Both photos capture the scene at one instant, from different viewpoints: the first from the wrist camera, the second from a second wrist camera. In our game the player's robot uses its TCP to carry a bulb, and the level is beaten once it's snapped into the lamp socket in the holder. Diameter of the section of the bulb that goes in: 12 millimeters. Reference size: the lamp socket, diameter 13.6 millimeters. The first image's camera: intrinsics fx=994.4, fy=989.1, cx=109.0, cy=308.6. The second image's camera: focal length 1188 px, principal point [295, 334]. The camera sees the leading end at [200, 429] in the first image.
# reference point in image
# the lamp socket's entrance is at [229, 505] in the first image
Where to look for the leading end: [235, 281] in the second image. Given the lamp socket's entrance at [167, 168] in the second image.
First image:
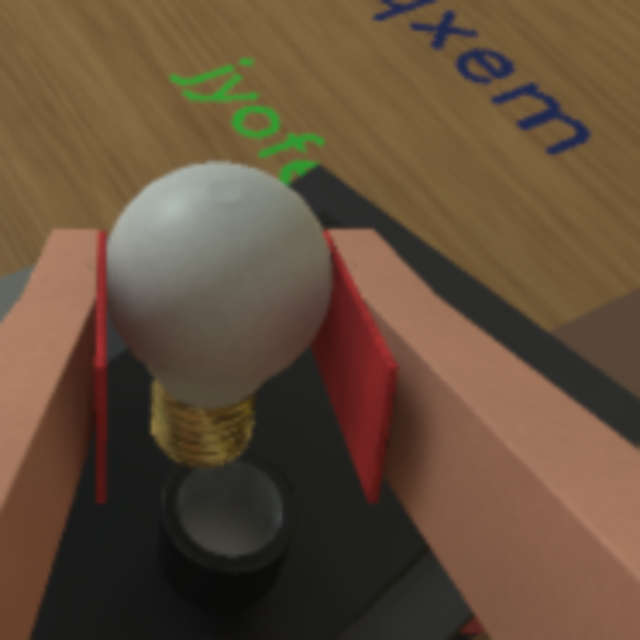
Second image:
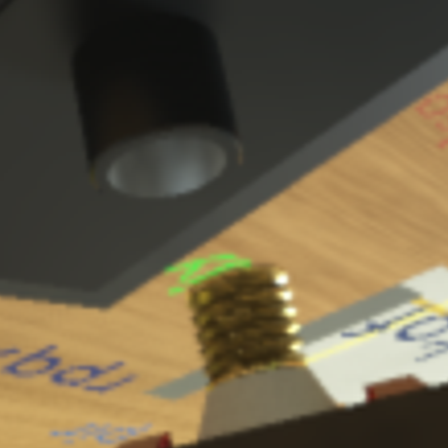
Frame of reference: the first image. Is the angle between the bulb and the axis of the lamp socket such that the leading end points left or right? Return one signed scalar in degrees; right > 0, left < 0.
2
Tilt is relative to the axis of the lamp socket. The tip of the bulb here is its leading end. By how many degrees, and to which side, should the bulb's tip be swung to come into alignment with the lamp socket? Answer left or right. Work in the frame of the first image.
2 degrees, left
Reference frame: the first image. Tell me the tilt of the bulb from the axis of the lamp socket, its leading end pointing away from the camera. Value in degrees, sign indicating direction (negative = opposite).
-6
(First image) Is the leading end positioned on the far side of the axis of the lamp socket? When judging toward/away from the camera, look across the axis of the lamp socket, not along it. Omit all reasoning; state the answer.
Yes
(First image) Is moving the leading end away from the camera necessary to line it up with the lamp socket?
No
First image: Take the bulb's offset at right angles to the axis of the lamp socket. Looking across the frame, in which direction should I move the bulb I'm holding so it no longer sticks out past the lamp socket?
To the right.
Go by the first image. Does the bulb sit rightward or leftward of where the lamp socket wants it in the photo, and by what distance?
Leftward, 5 mm
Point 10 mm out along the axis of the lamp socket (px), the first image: [237, 470]
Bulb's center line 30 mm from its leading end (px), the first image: [219, 247]
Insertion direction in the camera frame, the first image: [0.00, 0.59, 0.81]
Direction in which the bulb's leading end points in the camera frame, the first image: [0.01, 0.68, 0.73]
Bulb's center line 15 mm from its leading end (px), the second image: [265, 409]
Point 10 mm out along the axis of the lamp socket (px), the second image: [183, 247]
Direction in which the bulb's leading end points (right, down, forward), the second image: [-0.23, -0.95, 0.21]
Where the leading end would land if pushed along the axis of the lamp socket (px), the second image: [211, 172]
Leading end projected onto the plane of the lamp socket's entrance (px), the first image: [192, 482]
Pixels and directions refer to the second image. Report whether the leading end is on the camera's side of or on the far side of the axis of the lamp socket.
Far side
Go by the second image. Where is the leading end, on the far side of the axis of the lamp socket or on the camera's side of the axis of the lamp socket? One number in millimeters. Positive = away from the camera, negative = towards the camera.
3
